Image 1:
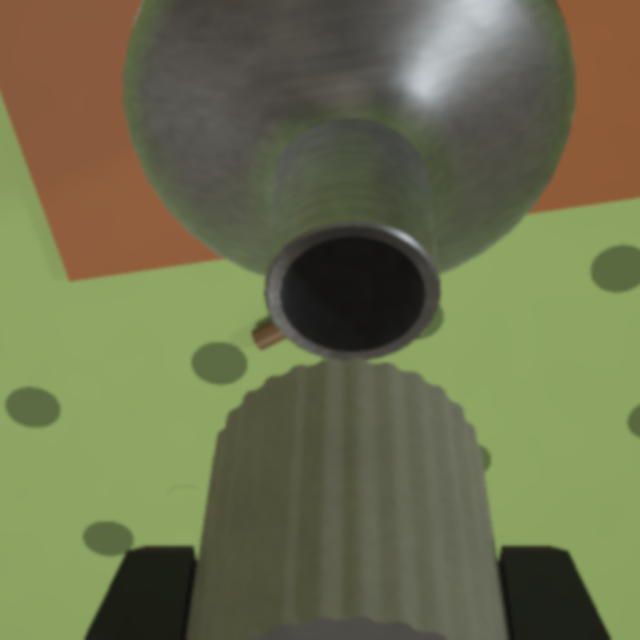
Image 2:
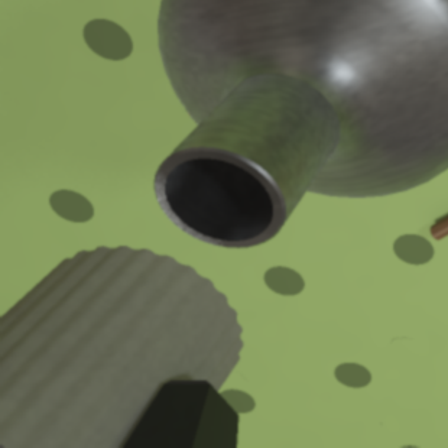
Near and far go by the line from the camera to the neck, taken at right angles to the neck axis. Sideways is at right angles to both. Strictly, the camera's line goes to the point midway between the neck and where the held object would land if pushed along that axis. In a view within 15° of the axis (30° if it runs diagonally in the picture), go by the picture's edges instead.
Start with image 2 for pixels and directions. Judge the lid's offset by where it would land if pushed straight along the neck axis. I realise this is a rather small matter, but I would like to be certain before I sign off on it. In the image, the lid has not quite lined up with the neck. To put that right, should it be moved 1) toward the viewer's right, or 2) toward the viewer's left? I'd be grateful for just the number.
2

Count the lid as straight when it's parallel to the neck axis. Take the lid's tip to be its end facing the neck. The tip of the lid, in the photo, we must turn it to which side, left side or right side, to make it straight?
left

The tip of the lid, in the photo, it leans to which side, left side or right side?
right

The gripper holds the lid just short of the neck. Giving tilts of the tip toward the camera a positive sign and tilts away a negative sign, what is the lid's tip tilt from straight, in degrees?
-2°

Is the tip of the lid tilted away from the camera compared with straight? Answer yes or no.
yes

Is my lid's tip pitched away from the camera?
Yes.

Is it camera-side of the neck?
No.
